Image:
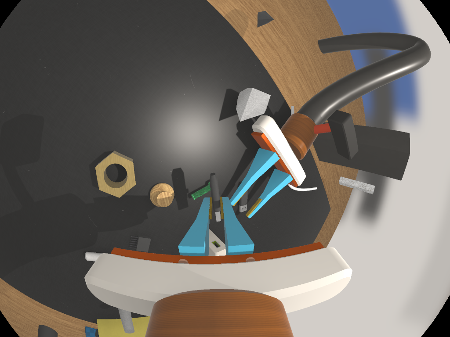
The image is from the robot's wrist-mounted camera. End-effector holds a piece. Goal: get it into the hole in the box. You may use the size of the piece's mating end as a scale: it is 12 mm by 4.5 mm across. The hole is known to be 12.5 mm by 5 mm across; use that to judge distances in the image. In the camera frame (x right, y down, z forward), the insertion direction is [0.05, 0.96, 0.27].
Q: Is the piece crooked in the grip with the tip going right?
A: Yes

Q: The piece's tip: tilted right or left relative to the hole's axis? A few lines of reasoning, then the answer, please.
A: Tip at (218, 218)
50 mm back along its center line: (212, 174)
If it were straight, that would be at (215, 174)
The difference has a component of 2.9 px left
At about 1.05 px/mm, that's 2.9 / 1.05 = 2.8 mm
Its tail end leans asin(2.8 / 50) = 3° that way, so its tip points right
Final answer: Right

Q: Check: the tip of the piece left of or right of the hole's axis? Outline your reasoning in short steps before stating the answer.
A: Tip at (218, 218), hole at (216, 244)
Gap along the axis ≈ 45.2 mm
Pushed straight in, it lands at (220, 248)
Its miss has a component of 4.1 px right
Scale that way ≈ 0.81 px/mm
Offset = 4.1 / 0.81 = 5.1 mm
Final answer: Right

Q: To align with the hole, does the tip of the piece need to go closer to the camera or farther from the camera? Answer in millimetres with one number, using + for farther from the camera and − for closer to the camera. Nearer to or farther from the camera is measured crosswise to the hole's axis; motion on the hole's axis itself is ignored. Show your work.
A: Tip at (218, 218), hole at (216, 244)
Gap along the axis ≈ 45.2 mm
Pushed straight in, it lands at (220, 248)
Its miss has a component of 4.8 px closer to the camera
Scale that way ≈ 0.53 px/mm
Offset = 4.8 / 0.53 = 9.1 mm
Final answer: 9.1

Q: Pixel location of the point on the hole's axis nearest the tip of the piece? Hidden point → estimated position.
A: (213, 214)
